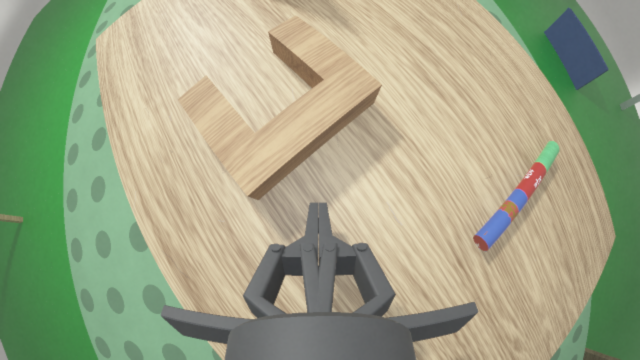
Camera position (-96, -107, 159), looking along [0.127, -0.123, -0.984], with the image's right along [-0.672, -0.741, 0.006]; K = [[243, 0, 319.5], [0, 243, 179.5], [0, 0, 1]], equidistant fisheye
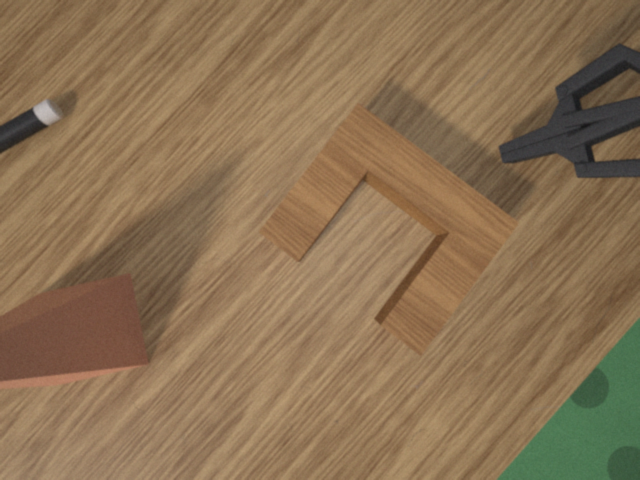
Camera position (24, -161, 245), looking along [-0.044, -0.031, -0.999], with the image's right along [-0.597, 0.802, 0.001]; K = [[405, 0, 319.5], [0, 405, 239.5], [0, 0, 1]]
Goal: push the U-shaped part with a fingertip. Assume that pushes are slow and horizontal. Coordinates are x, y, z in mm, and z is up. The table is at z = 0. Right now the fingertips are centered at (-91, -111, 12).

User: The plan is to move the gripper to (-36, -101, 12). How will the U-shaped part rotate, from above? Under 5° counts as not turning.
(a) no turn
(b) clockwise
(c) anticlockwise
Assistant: b
